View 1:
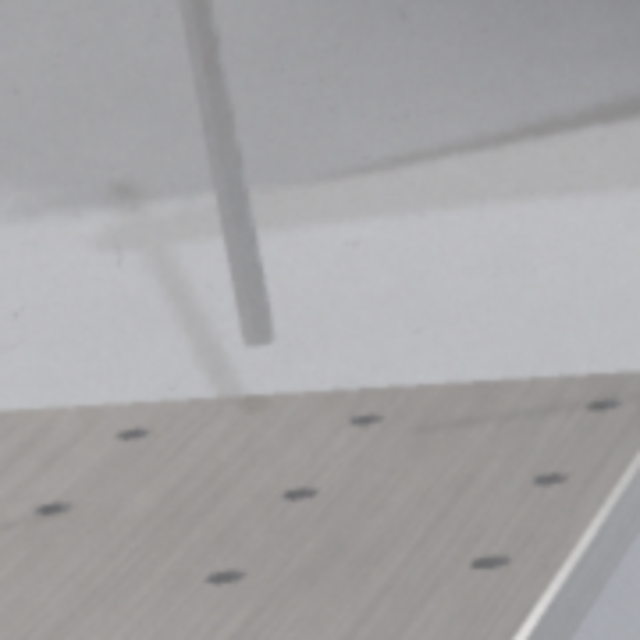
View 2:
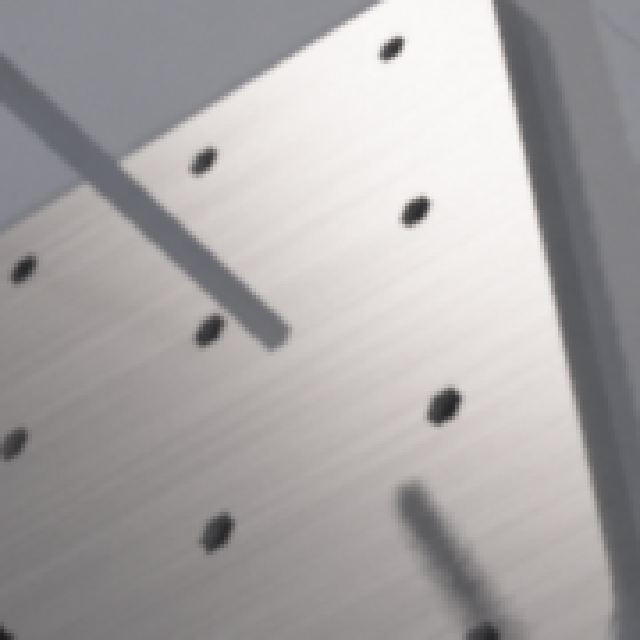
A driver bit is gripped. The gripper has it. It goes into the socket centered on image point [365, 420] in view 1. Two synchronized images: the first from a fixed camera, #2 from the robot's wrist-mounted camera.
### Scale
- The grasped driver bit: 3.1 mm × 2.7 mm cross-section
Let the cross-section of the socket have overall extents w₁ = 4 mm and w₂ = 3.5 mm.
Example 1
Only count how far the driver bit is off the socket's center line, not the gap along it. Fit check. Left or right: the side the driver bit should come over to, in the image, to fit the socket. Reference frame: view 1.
Right

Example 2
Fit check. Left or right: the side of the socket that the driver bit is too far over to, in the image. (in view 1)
Left

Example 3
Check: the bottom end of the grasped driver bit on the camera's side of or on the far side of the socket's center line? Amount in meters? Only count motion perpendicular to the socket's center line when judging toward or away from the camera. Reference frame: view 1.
Camera's side, 0.0072 m

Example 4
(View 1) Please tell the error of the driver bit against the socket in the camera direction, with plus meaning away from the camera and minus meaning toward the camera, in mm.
-7.2 mm

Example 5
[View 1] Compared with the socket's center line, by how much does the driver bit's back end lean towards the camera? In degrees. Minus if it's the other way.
-1.1

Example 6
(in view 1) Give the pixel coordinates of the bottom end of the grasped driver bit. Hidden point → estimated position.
[260, 343]

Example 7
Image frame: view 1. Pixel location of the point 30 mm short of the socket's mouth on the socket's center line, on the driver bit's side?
[317, 116]

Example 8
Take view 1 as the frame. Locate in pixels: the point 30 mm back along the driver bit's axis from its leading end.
[200, 27]

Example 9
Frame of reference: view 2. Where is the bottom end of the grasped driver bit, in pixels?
[278, 337]

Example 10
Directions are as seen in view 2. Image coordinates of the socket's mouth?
[444, 406]

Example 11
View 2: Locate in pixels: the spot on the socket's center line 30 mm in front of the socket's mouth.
[235, 214]

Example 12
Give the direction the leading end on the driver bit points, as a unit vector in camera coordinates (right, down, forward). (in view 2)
[0.53, 0.68, 0.51]

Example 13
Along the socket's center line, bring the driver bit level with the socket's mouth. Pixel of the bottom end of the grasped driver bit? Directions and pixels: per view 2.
[349, 400]

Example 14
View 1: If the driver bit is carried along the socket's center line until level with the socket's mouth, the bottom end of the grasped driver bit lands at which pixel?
[278, 451]
